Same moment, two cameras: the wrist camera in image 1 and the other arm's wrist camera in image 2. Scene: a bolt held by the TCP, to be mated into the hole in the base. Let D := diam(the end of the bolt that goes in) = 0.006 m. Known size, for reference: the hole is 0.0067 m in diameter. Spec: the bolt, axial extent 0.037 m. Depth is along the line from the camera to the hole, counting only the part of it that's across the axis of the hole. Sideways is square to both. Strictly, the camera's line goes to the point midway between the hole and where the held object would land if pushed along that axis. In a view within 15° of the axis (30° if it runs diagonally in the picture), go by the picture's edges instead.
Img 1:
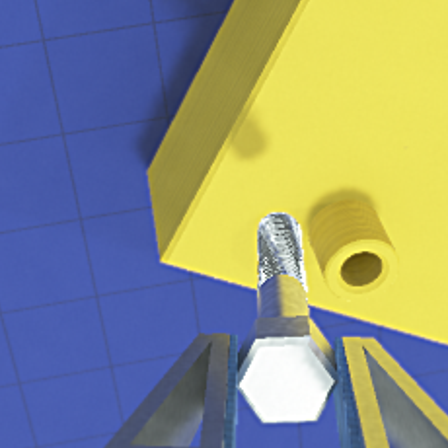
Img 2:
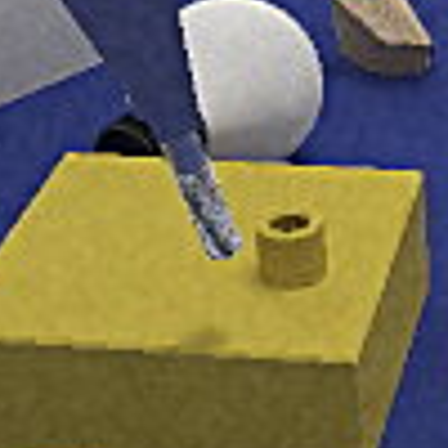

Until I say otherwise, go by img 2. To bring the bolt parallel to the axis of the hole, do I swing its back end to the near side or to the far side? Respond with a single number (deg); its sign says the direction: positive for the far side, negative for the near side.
13

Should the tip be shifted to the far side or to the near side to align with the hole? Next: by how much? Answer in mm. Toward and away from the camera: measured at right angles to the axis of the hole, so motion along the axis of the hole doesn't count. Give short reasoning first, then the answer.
Img 2: tip at [224, 248], hole at [289, 219]
Img 1: tip at [278, 230], hole at [362, 272]
Let g be the gap along the axis, d the offset away from img 2's camera, and s the offset to the right in img 2
s ≈ -11.0 mm
In img 2 it looks -3.7 mm out along the axis: 0.87 g + 0.5 d + 0.01 s = -3.7
In img 1 it looks -8.3 mm across the axis (right is positive): 0.85 d - 0.52 s = -8.3
Solving: g = 5.4 mm, d = -16.5 mm
Answer: 16.5 mm to the far side

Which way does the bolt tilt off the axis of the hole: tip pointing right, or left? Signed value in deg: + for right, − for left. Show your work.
Tip at [224, 248]
20 mm back along its center line: [187, 158]
If it were straight, that would be at [212, 137]
The difference has a component of 27.0 px left
At about 6.57 px/mm, that's 27.0 / 6.57 = 4.1 mm
Its back end leans asin(4.1 / 20) = 12° that way, so its tip points right
Answer: 12
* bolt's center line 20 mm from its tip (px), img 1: [282, 300]
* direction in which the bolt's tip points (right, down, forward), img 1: [0.06, -0.21, 0.98]
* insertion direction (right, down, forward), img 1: [-0.13, -0.43, 0.89]
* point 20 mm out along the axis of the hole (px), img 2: [280, 115]
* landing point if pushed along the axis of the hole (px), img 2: [227, 275]
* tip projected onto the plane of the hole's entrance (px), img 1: [271, 208]
